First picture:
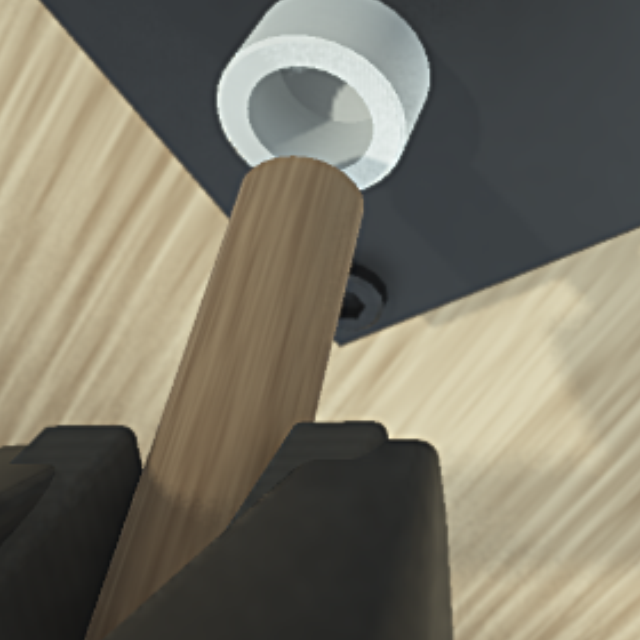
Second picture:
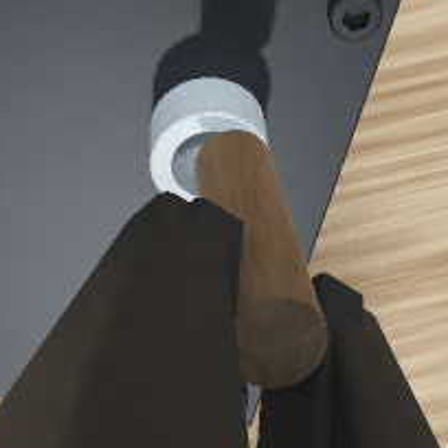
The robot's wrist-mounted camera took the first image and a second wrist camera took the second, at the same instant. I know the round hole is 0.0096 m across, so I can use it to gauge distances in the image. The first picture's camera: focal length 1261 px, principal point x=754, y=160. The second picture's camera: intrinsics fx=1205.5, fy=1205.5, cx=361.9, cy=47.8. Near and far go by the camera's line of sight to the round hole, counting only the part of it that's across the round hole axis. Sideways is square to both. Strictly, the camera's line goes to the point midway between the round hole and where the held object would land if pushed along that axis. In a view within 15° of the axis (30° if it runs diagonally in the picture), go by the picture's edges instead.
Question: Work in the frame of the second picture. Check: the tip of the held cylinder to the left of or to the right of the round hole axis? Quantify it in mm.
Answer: Right, 2.7 mm
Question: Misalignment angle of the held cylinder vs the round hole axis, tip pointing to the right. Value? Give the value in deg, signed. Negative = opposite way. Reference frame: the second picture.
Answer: -2.8
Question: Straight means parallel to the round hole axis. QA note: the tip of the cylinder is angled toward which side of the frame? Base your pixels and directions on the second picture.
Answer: Left
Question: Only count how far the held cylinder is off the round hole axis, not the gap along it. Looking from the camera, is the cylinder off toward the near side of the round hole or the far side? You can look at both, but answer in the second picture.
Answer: Near side
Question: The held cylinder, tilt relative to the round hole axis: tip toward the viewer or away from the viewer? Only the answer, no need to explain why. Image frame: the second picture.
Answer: Away
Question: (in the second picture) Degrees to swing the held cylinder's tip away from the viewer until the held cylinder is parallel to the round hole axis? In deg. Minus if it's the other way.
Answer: -9.2
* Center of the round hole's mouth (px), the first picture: x=310, y=120
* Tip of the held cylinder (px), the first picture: x=302, y=200
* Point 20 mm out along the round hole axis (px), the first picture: x=216, y=282
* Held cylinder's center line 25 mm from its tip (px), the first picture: x=222, y=481
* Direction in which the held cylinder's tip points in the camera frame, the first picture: [-0.07, -0.66, 0.75]
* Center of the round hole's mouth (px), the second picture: x=210, y=165
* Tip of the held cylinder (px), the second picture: x=233, y=165
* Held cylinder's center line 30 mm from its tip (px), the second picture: x=265, y=294
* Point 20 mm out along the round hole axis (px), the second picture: x=219, y=268
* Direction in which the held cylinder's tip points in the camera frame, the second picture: [-0.20, -0.31, 0.93]
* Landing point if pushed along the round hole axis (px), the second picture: x=231, y=142
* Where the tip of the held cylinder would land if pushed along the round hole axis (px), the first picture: x=322, y=163
